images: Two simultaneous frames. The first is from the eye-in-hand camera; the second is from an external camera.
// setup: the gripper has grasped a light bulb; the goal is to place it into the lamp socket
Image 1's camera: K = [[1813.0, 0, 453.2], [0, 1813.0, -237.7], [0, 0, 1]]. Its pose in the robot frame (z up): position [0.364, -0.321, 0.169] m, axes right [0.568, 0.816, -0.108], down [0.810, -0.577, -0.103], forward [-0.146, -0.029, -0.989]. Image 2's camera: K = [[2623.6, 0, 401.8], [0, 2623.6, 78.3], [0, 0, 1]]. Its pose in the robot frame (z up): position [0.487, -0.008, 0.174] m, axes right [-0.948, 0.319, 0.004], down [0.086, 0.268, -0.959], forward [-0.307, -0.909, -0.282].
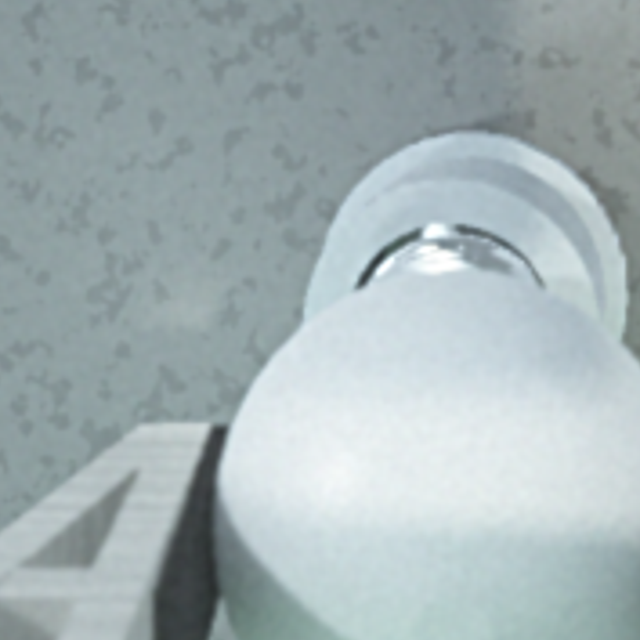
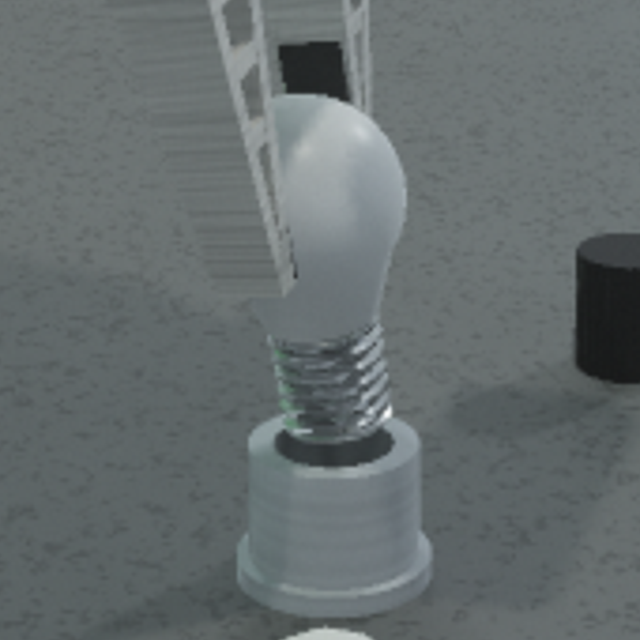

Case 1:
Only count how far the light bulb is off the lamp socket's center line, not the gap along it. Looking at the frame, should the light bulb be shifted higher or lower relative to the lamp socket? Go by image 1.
Lower

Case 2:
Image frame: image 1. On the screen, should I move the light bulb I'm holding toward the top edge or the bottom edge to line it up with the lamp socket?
bottom

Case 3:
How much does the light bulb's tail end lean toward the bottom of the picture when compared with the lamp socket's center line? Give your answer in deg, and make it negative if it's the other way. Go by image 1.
+7

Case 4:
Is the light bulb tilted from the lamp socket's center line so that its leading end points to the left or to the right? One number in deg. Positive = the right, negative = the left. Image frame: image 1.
-6

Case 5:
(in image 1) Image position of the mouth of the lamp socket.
[450, 331]

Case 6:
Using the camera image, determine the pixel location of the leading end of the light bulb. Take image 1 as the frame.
[454, 329]

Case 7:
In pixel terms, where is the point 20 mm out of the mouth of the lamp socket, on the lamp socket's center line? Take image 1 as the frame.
[420, 387]

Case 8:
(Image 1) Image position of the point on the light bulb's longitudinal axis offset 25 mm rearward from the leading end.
[453, 447]

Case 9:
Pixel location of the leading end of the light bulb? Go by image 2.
[338, 418]

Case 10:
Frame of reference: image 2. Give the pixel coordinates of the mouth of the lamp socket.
[333, 442]

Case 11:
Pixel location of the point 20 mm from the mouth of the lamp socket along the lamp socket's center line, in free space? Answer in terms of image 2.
[333, 317]

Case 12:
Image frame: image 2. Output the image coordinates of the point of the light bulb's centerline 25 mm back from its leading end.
[313, 267]

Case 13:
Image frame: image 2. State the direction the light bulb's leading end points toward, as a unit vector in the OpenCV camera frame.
[0.14, 0.93, 0.34]

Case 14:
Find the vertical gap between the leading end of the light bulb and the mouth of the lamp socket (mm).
4.3 mm

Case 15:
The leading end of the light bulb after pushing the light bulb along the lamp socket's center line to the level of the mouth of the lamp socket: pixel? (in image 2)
[338, 445]

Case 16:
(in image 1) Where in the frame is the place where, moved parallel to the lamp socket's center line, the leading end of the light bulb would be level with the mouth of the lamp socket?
[459, 319]

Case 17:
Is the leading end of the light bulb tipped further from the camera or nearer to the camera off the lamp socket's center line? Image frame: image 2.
further
